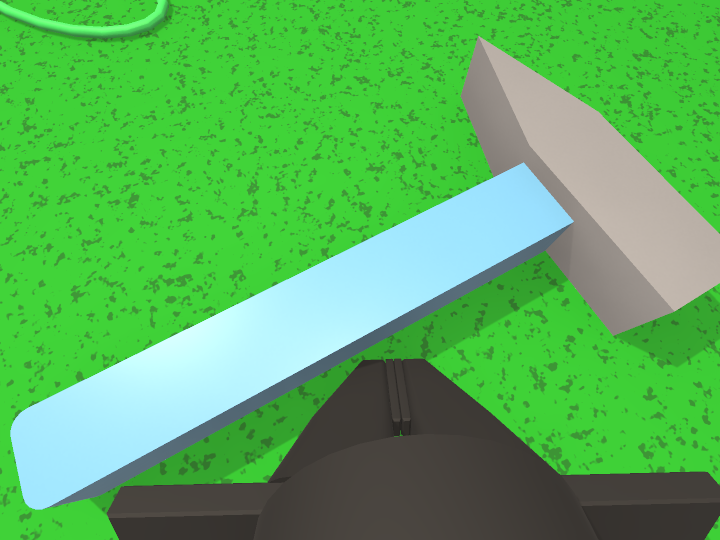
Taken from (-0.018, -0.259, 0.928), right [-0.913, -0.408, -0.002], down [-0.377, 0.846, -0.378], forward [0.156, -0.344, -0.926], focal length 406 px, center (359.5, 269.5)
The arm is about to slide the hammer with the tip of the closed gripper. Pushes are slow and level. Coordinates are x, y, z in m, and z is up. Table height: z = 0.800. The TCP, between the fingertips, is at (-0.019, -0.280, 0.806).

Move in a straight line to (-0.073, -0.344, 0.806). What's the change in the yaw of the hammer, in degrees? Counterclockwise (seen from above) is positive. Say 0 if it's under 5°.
27

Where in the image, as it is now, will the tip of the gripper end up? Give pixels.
(618, 253)

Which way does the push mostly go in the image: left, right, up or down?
right

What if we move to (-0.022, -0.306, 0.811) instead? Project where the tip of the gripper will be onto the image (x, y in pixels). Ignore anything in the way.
(436, 286)

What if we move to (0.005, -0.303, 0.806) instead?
(352, 269)

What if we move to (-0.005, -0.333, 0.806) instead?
(415, 207)
